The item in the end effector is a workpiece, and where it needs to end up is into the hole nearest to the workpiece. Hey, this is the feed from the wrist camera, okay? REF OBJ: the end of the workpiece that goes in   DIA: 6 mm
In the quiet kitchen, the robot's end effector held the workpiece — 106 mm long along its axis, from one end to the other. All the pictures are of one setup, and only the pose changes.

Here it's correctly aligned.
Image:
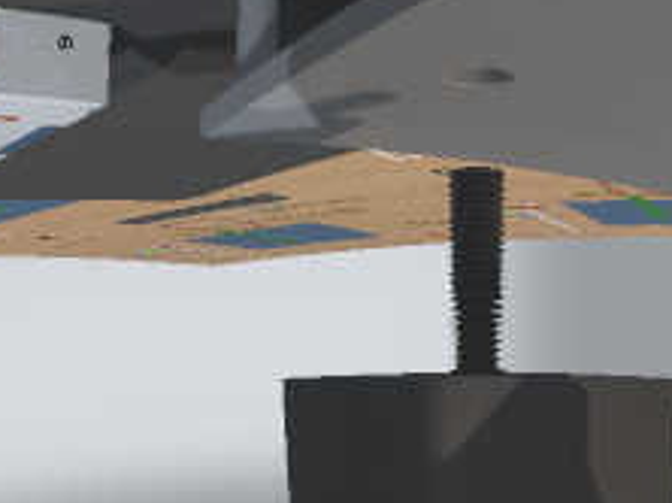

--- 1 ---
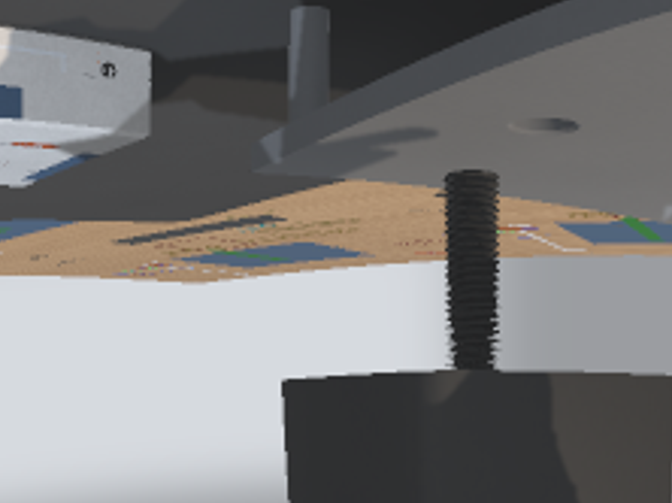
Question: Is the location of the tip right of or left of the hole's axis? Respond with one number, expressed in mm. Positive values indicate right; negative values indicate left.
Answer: -7.7
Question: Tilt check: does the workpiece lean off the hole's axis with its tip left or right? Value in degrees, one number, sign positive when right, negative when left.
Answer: -0.3
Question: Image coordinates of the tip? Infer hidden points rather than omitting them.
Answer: (471, 175)
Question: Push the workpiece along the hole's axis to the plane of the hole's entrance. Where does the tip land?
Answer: (471, 125)

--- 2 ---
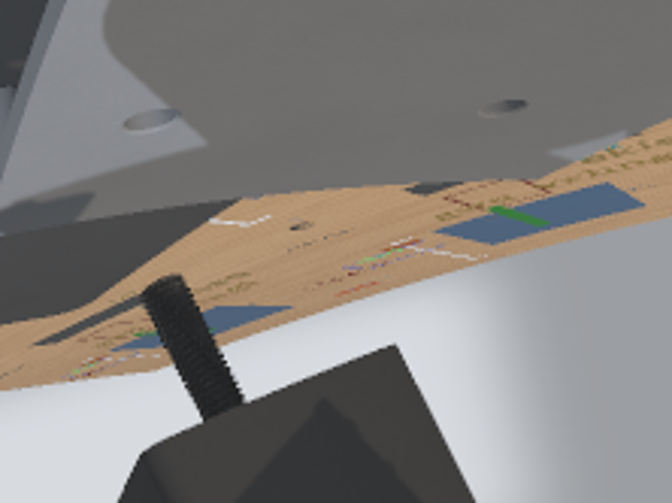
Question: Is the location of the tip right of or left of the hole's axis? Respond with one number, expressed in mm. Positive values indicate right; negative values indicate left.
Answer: -2.7
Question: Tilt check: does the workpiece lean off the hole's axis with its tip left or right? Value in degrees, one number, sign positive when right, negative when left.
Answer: -13.7
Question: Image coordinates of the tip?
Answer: (161, 286)
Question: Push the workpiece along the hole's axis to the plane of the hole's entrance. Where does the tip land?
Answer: (130, 128)
